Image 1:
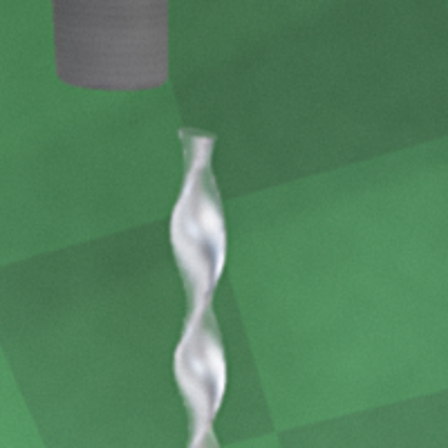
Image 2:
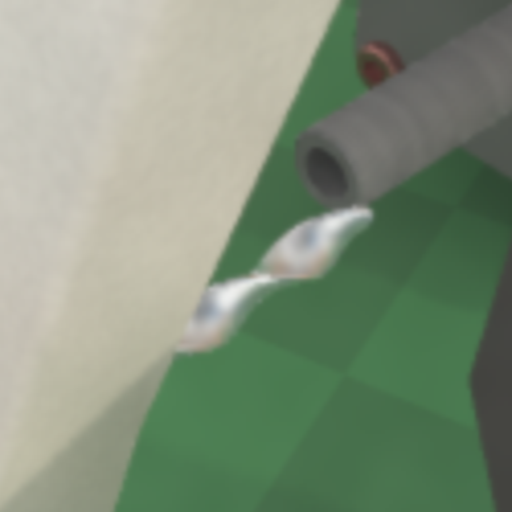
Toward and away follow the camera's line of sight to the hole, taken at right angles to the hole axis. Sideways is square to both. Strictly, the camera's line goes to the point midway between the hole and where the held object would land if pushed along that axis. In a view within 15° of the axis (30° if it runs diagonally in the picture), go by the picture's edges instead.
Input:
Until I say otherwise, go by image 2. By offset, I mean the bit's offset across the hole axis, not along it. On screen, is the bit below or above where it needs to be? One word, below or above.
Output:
below

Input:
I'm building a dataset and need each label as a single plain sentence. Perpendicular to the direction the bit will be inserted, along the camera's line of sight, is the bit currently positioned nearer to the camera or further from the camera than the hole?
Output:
It is positioned nearer to the camera.

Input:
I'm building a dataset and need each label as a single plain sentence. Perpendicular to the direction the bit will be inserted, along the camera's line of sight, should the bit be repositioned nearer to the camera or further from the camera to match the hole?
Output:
It should be repositioned further from the camera.

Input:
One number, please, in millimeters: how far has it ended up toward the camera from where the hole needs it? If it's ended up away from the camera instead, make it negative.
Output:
+5 mm
